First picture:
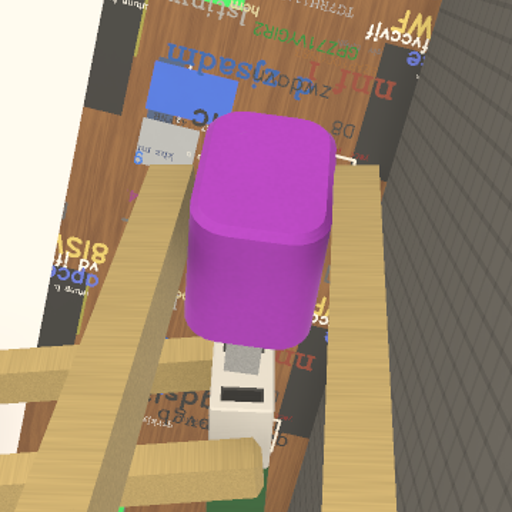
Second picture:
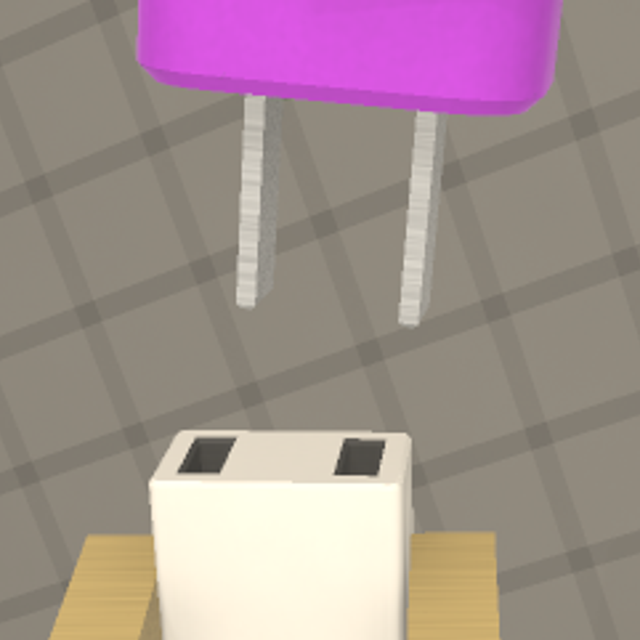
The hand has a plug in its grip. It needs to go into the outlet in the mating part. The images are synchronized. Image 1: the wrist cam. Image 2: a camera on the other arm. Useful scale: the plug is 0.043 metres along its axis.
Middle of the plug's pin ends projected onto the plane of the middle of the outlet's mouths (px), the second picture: [338, 457]
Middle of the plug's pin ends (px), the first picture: [244, 343]

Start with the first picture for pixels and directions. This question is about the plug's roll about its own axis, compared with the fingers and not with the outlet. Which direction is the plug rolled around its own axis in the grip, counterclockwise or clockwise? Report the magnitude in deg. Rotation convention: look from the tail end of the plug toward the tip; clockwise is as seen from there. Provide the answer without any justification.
Clockwise, 1°
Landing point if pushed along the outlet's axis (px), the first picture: [242, 387]
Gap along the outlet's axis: 1.23 cm
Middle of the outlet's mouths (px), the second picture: [283, 455]
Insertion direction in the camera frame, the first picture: [-0.06, 0.79, 0.61]
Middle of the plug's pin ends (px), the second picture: [333, 309]
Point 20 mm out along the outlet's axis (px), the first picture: [247, 296]
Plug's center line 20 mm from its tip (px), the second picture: [352, 39]
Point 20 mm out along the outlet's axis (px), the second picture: [272, 210]
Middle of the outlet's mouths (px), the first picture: [243, 369]

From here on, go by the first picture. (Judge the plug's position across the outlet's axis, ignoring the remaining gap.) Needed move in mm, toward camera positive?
-4.5 mm

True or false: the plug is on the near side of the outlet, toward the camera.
True

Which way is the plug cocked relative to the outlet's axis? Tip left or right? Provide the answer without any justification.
Left

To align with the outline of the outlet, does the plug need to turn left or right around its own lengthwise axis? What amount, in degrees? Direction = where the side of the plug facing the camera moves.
Right, 4°

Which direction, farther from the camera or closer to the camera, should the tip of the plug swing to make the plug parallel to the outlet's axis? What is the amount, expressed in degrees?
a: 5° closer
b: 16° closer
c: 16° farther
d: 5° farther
a
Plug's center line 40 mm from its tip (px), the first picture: [265, 182]
